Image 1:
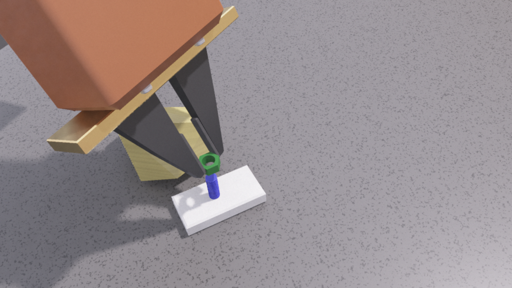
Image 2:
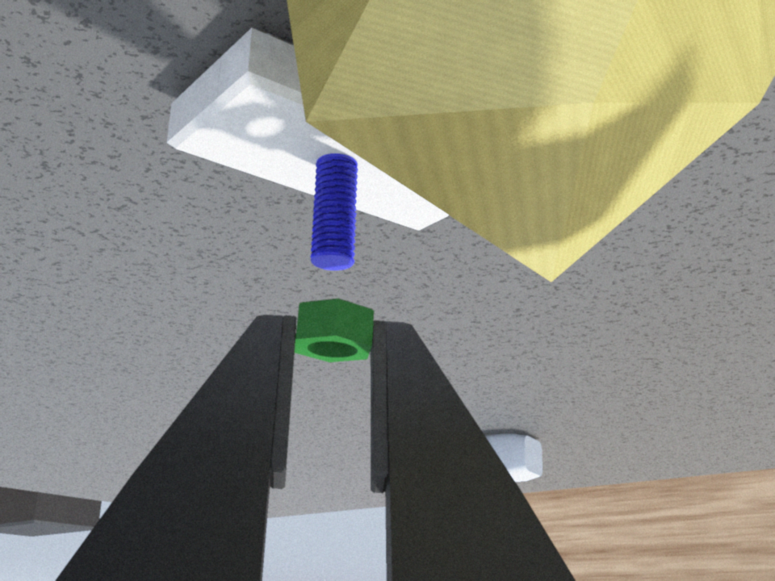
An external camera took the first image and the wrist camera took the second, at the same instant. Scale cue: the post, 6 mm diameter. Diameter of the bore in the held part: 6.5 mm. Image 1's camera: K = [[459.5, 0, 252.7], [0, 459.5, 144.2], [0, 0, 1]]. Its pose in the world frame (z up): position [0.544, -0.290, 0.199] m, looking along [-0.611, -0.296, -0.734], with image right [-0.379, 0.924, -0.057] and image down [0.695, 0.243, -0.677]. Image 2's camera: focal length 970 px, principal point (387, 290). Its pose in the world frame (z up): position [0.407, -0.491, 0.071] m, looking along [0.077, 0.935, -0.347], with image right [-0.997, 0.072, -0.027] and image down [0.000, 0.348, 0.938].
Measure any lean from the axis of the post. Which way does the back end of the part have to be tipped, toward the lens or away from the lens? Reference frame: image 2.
Away from the lens
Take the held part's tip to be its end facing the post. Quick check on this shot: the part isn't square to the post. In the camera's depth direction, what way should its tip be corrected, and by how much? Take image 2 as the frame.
Toward the camera, 2°
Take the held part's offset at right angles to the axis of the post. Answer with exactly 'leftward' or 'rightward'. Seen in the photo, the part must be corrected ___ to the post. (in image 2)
leftward
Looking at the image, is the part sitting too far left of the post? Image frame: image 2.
No
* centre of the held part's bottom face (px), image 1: (210, 167)
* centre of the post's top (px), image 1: (211, 177)
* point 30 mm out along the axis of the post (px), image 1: (202, 135)
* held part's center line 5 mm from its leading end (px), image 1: (208, 160)
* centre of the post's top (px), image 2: (332, 262)
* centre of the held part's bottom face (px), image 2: (335, 312)
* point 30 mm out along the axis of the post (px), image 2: (320, 491)
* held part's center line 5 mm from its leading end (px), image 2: (332, 348)
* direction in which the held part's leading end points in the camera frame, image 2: [0.06, -0.93, 0.37]
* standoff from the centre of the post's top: 7 mm
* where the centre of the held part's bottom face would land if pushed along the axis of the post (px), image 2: (337, 263)
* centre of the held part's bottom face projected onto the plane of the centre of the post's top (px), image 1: (212, 176)
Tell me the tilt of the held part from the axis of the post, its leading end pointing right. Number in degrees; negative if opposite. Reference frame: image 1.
+2
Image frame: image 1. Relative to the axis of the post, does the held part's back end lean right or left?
left
